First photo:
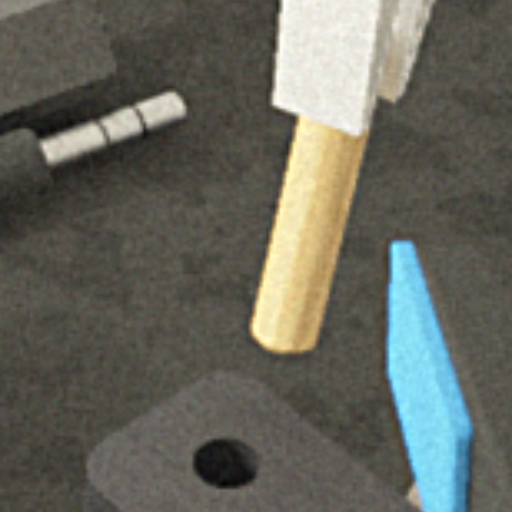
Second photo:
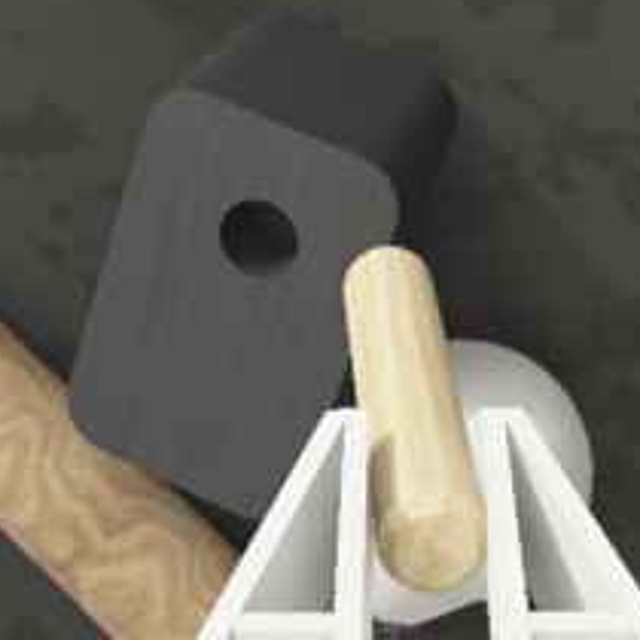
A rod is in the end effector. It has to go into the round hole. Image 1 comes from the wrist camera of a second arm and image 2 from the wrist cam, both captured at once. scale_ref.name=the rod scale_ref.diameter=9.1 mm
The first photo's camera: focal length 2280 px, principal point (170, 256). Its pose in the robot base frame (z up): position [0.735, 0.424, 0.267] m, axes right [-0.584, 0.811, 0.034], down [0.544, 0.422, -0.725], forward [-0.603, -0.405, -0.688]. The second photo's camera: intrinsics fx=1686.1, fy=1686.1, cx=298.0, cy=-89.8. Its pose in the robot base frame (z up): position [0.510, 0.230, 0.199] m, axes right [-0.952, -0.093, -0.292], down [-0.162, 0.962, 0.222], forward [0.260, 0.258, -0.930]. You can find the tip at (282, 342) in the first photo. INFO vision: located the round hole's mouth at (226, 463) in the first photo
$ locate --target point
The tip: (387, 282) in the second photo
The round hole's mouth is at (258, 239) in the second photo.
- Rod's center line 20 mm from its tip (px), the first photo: (312, 216)
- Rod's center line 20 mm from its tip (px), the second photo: (404, 375)
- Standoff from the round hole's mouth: 8.5 mm
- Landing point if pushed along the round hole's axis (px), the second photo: (406, 249)

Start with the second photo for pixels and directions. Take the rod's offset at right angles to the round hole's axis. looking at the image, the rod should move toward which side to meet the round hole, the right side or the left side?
the left side
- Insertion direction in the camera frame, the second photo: [0.29, -0.22, 0.93]
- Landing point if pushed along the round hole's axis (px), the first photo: (278, 384)
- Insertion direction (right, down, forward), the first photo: [-0.03, 0.73, 0.69]

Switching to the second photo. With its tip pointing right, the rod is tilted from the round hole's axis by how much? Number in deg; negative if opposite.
-19

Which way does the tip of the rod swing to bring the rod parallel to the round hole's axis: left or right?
Right

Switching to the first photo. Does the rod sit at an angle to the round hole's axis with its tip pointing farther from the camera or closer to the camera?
Closer

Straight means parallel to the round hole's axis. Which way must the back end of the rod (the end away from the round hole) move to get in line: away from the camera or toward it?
Toward it

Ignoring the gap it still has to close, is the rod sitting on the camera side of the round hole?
No

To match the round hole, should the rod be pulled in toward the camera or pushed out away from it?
Pulled in
